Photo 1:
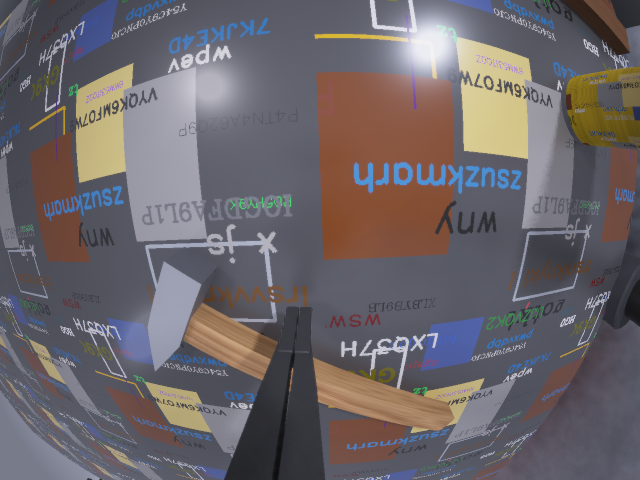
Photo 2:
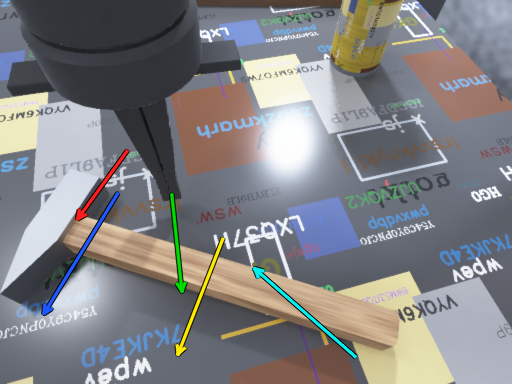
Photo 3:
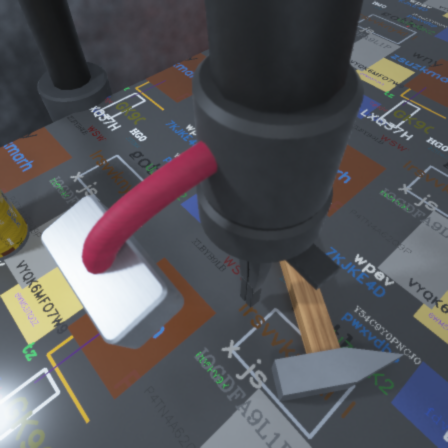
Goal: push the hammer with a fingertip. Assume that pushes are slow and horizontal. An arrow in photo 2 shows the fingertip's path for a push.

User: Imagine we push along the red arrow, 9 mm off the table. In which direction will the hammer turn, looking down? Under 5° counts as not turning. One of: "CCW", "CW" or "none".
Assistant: CCW
